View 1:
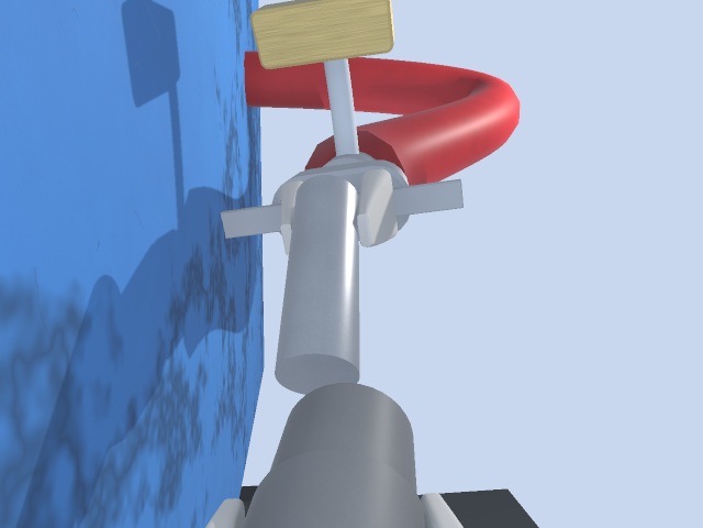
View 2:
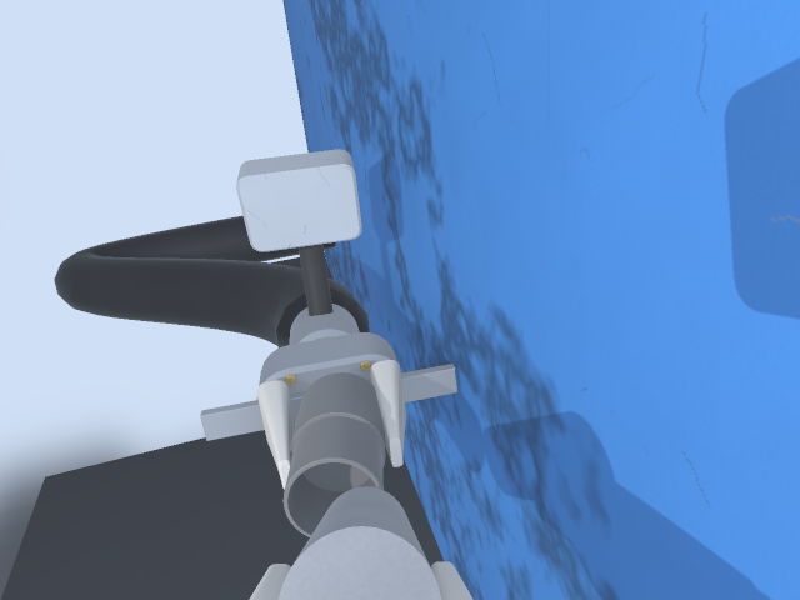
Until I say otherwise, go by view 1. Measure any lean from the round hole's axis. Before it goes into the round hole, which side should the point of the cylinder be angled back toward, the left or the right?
It should be angled back toward the left.
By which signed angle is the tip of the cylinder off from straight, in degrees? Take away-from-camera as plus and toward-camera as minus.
+30°
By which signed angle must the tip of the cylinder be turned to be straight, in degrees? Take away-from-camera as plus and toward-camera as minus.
-30°
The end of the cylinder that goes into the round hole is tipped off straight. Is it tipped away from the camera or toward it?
away
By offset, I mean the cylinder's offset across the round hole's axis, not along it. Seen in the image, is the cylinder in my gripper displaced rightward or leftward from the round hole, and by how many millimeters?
Leftward, 11.9 mm
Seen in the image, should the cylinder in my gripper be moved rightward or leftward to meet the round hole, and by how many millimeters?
Rightward, 11.9 mm
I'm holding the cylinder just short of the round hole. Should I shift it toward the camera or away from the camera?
I should shift it away from the camera.
